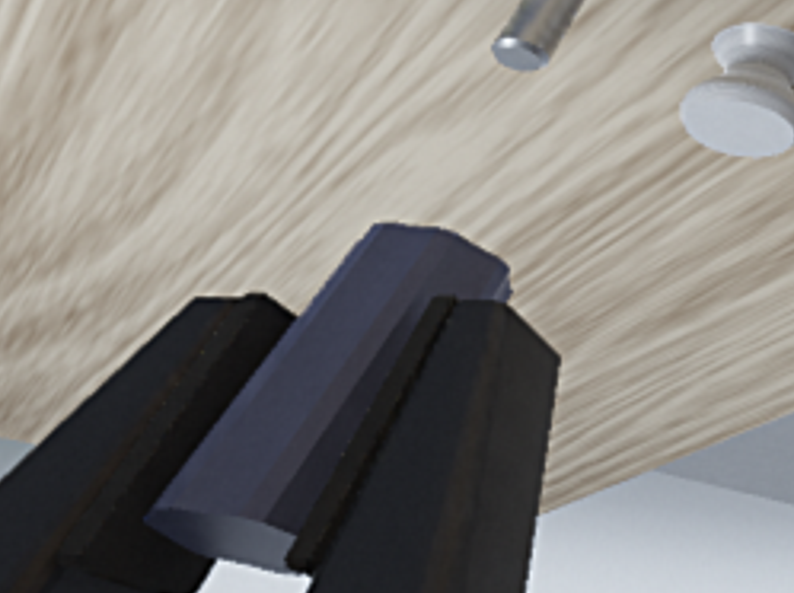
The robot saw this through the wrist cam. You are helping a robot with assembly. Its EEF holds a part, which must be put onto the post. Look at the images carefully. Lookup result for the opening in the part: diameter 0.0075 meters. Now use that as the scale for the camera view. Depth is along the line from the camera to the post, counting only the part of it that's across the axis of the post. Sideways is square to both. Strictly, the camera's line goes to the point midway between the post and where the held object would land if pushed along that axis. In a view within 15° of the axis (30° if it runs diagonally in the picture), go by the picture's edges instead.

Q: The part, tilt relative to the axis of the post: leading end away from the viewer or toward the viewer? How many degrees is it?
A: 1° away
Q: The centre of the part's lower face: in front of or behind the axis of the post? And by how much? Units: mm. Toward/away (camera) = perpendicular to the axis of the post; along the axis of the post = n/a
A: 3 mm in front
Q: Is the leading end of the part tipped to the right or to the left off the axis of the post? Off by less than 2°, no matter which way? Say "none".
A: Right
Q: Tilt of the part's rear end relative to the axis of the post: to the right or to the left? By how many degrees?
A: 5° left
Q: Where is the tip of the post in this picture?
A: (517, 59)
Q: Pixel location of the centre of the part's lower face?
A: (439, 261)
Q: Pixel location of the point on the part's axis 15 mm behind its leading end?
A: (321, 434)
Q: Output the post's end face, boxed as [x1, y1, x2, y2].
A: [493, 46, 541, 71]
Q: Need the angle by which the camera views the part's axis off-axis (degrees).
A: 72
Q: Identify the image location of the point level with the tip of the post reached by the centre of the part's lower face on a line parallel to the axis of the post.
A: (555, 58)
